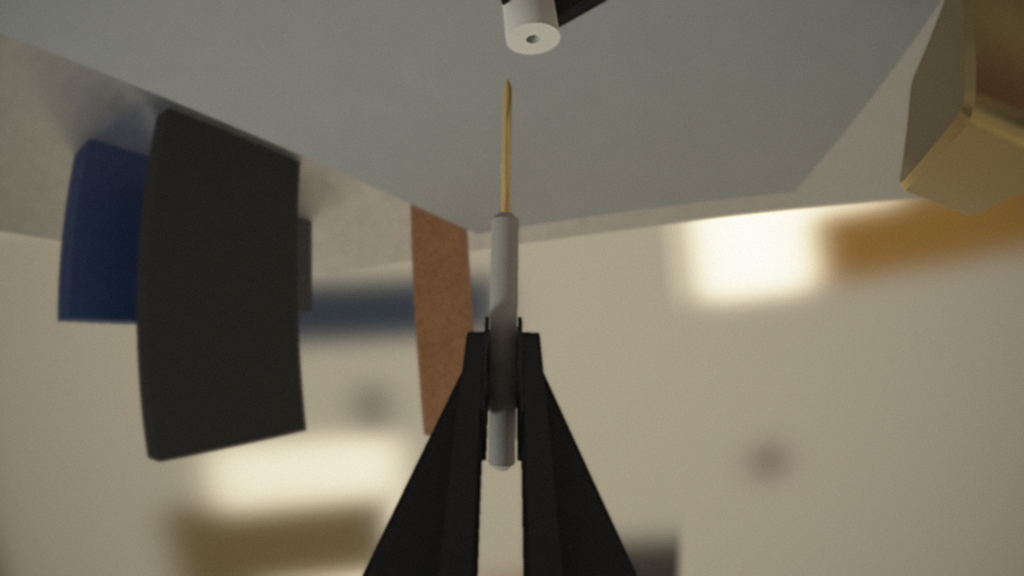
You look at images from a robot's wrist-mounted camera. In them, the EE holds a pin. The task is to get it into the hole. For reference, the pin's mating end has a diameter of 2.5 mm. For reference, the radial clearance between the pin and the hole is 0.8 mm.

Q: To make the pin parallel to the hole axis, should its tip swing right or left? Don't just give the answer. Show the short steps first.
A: Tip at [507, 78]
50 mm back along its center line: [504, 261]
If it were straight, that would be at [524, 259]
The difference has a component of 20.3 px left
At about 4.17 px/mm, that's 20.3 / 4.17 = 4.9 mm
Its tail end leans asin(4.9 / 50) = 6° that way, so its tip points right
=> Left
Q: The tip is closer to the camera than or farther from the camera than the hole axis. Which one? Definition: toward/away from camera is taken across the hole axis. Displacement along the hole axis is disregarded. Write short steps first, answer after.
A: Tip at [507, 78], hole at [533, 39]
Gap along the axis ≈ 13.2 mm
Pushed straight in, it lands at [504, 40]
Its miss has a component of 1.8 px closer to the camera
Scale that way ≈ 2.06 px/mm
Offset = 1.8 / 2.06 = 0.9 mm
=> Closer
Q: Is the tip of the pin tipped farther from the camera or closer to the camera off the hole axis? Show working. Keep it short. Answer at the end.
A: Tip at [507, 78]
50 mm back along its center line: [504, 261]
If it were straight, that would be at [524, 259]
The difference has a component of 1.5 px farther from the camera
At about 0.77 px/mm, that's 1.5 / 0.77 = 1.9 mm
Its tail end leans asin(1.9 / 50) = 2° that way, so its tip points closer to the camera
=> Closer
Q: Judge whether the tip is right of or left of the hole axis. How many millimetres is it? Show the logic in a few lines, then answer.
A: Tip at [507, 78], hole at [533, 39]
Gap along the axis ≈ 13.2 mm
Pushed straight in, it lands at [504, 40]
Its miss has a component of 28.8 px left
Scale that way ≈ 3.56 px/mm
Offset = 28.8 / 3.56 = 8.1 mm
=> Left, 8.1 mm
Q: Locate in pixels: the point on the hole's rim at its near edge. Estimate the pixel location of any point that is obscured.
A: [532, 35]
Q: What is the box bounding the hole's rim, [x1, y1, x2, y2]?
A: [526, 35, 540, 43]
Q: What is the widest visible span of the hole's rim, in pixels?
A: 14 px
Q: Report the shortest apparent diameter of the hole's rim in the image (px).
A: 8 px
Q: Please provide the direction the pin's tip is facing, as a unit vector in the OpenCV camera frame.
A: [0.01, -1.00, 0.07]
